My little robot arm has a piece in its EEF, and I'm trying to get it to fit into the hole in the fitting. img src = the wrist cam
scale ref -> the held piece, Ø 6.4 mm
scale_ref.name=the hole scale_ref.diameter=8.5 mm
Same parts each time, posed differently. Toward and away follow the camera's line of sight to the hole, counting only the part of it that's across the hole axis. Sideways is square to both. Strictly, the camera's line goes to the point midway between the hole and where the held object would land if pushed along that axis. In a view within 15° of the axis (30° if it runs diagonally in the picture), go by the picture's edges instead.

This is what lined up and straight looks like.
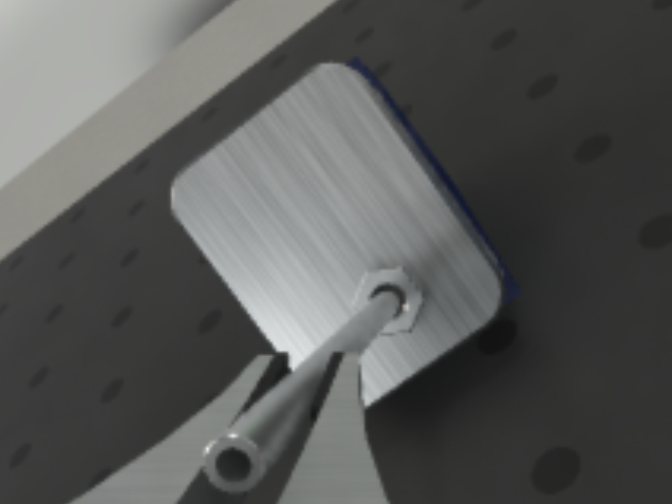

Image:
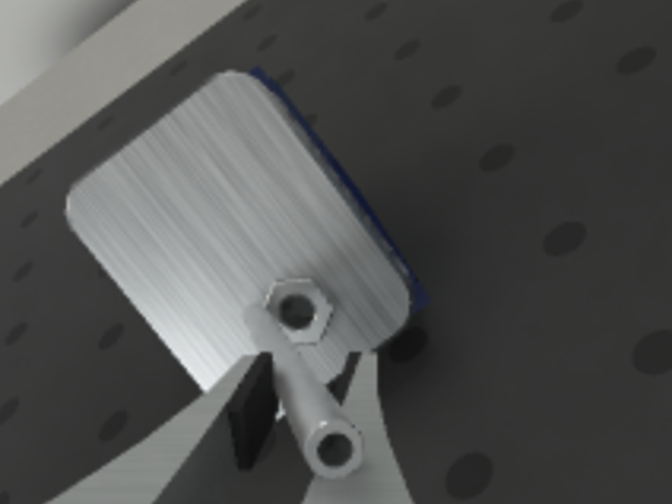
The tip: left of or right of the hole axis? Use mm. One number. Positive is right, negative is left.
-10

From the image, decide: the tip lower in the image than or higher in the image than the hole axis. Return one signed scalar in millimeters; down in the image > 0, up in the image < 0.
0

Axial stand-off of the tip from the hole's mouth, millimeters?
Can't tell exactly from nearly end-on: roughly 0 to 19 mm. A side view would settle it.

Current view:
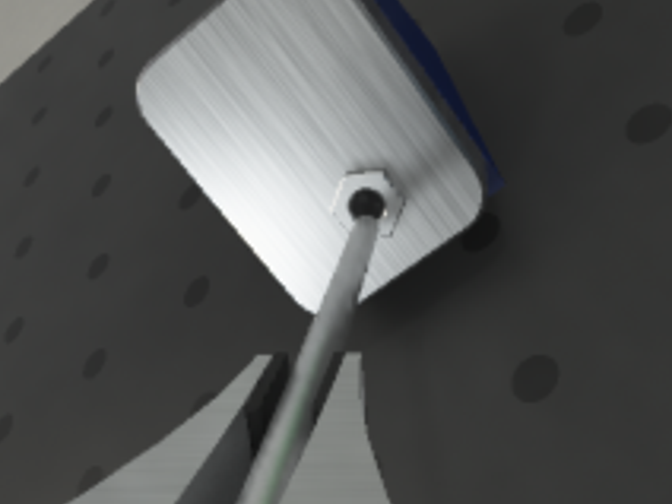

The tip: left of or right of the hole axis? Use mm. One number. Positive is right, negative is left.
2

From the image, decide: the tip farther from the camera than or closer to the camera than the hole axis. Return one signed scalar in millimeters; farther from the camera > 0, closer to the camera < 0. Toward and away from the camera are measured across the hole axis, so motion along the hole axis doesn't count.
3

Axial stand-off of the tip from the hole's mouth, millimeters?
Can't tell exactly at this size: roughly 0 to 22 mm. A closer look would help.

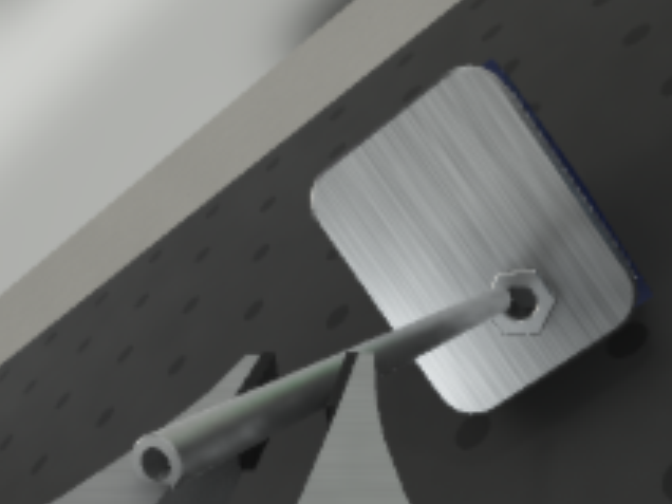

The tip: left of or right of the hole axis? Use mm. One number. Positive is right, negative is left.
-4

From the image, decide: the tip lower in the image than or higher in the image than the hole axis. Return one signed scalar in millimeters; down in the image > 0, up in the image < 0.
-2

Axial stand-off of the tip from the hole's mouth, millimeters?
Can't tell exactly from nearly end-on: roughly 3 to 25 mm. A side view would settle it.

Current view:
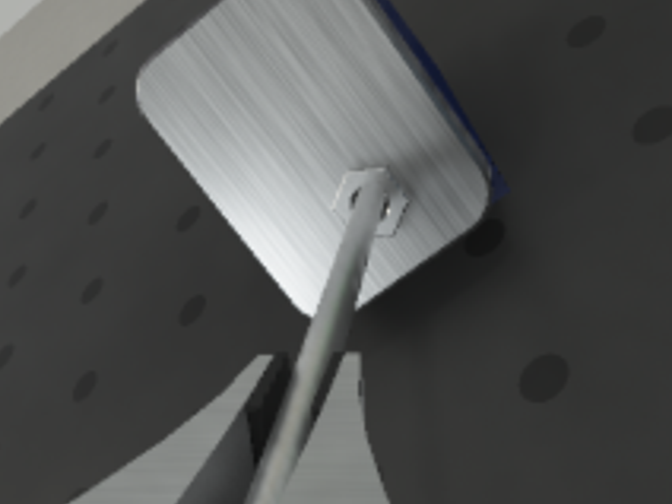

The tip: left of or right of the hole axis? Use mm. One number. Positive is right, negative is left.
1

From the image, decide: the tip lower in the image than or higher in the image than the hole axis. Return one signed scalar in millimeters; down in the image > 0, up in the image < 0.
-3

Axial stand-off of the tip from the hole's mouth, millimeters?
Can't tell exactly from nearly end-on: roughly 0 to 17 mm. A side view would settle it.

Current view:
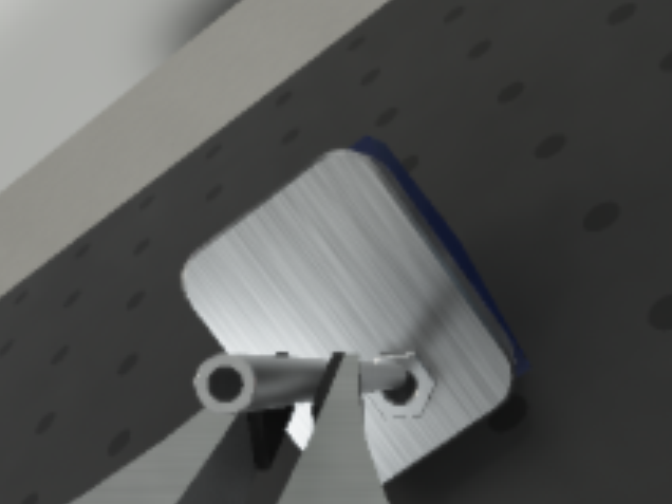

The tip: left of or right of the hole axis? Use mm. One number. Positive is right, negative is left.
-1

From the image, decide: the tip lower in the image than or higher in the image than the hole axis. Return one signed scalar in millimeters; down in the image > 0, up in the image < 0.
-3

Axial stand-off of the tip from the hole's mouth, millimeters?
Can't tell exactly from nearly end-on: roughly 0 to 17 mm. A side view would settle it.
